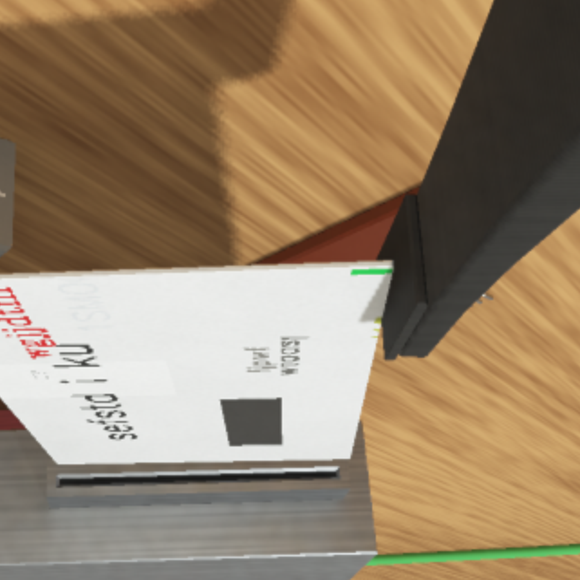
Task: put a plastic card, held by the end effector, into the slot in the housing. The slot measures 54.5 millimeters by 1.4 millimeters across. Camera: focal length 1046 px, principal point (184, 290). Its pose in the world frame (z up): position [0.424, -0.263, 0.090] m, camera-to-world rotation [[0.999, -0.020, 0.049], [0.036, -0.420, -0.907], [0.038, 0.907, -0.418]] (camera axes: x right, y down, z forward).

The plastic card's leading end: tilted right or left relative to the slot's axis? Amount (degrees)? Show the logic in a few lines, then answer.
Leading end at (202, 459)
50 mm back along its center line: (175, 374)
If it were straight, that would be at (220, 362)
The difference has a component of 41.8 px left
At about 7.08 px/mm, that's 41.8 / 7.08 = 5.9 mm
Its back end leans asin(5.9 / 50) = 7° that way, so its leading end points right
Final answer: Right, 7°
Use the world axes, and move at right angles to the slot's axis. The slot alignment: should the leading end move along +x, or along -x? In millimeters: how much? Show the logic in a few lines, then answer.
Move right ≈ 0.0 mm, along [0.97, 0.00, 0.23]
Move to the far side ≈ 0.0 mm, along [0.23, 0.00, -0.97]
x: 0.0 × 0.97 + 0.0 × 0.23 = 0.0 mm
Final answer: 0.0 mm
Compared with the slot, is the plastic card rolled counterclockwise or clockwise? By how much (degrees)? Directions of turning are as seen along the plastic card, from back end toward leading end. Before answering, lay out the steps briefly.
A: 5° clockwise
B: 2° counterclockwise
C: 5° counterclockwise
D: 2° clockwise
Across its leading end, its midline runs from (65, 462) to (342, 457)
Matched to the slot, that would run from (65, 467) to (341, 451)
So it's rolled about 2° clockwise
Final answer: D
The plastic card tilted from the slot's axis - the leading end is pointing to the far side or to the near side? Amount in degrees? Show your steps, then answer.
Leading end at (202, 459)
50 mm back along its center line: (175, 374)
If it were straight, that would be at (220, 362)
The difference has a component of 19.1 px to the near side
At about 6.64 px/mm, that's 19.1 / 6.64 = 2.9 mm
Its back end leans asin(2.9 / 50) = 3° that way, so its leading end points to the far side
Final answer: Far side, 3°
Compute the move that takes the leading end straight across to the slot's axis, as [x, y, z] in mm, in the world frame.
[0.0, 0.0, 0.0]
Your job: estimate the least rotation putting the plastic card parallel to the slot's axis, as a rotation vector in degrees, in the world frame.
[-2, 0, -7]
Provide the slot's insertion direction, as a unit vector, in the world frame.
[0.00, -1.00, 0.00]
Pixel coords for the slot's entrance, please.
(198, 477)
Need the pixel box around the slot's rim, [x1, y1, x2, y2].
[64, 469, 332, 484]
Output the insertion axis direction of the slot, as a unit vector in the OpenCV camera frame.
[-0.04, 0.42, 0.91]
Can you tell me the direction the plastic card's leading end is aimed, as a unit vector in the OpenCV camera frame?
[0.09, 0.39, 0.92]
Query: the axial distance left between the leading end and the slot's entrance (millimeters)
12.5 mm
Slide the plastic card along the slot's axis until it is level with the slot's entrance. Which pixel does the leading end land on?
(198, 477)
